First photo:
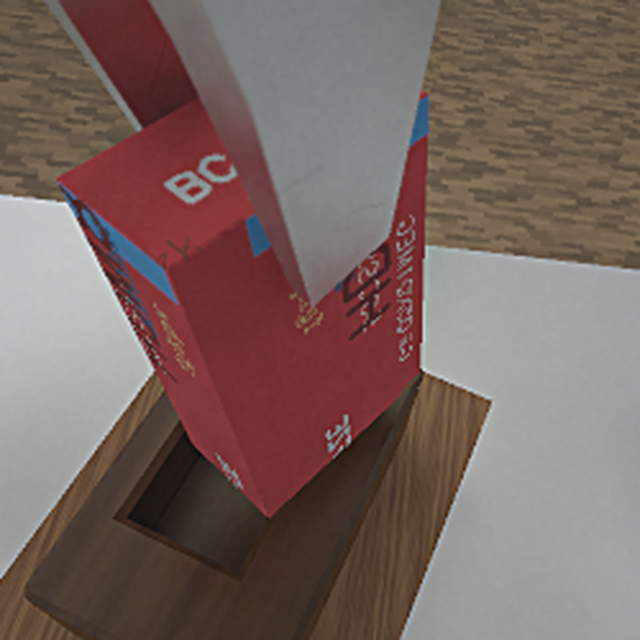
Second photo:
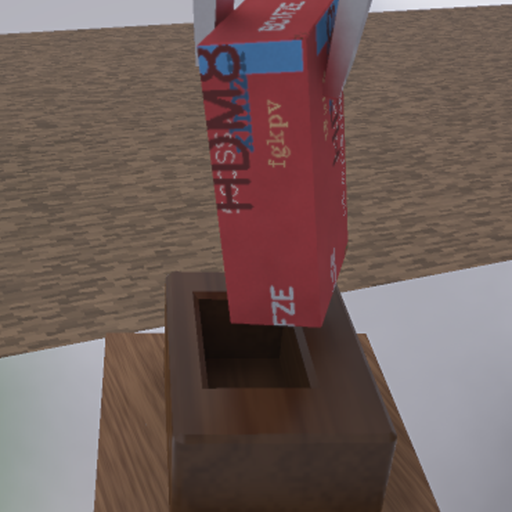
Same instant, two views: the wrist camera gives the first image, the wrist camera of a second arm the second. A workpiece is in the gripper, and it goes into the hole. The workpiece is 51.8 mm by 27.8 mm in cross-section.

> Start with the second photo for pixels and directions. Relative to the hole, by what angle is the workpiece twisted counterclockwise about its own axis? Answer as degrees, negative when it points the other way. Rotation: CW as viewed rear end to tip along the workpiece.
-20.1

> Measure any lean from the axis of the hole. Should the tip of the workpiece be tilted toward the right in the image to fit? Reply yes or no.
no

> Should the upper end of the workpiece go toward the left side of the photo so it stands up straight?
No

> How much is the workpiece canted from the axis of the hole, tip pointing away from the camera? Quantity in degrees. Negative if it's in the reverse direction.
1.5

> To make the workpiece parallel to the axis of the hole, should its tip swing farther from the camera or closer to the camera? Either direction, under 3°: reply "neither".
neither

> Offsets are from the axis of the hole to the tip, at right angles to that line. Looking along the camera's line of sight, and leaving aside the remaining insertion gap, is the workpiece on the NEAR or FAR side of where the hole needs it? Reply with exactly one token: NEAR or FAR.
FAR

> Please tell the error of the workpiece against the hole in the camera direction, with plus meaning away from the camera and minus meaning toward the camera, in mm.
+14.4 mm

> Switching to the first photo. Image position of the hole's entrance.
(238, 447)

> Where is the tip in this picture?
(310, 410)

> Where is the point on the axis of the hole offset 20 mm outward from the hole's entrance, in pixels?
(233, 412)

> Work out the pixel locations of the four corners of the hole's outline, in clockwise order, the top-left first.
(238, 344), (337, 388), (237, 570), (124, 515)

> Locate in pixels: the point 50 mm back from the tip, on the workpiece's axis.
(281, 275)

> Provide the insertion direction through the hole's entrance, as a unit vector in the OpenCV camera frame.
[-0.12, 0.53, 0.84]

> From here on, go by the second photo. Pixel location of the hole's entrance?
(250, 335)

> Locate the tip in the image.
(292, 283)

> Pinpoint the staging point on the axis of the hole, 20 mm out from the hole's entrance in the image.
(255, 280)

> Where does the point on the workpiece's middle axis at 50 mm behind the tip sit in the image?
(281, 133)

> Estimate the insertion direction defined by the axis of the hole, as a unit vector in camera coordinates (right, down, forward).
[-0.03, 0.83, 0.56]

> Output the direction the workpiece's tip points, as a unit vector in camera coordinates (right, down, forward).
[0.13, 0.82, 0.56]

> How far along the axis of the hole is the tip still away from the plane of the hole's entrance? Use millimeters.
12.3 mm

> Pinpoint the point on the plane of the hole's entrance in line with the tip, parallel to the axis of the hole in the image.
(289, 316)

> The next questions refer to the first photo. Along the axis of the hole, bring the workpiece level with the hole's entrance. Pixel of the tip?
(308, 431)
